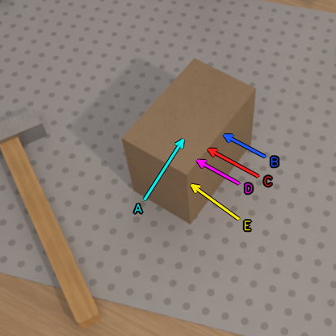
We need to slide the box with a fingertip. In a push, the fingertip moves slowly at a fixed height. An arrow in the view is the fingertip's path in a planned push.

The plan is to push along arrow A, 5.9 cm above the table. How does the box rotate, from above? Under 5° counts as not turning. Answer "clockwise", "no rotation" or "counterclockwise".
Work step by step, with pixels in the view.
The push goes from [144, 199] to [182, 140].
In the view, it goes mostly up.
The center of mass is at [192, 141]. Projected to the push's height, it's at [191, 129].
The push's line passes through the center of mass.
Pushing up, through the center of mass, slides it with almost no turn.
Answer: no rotation
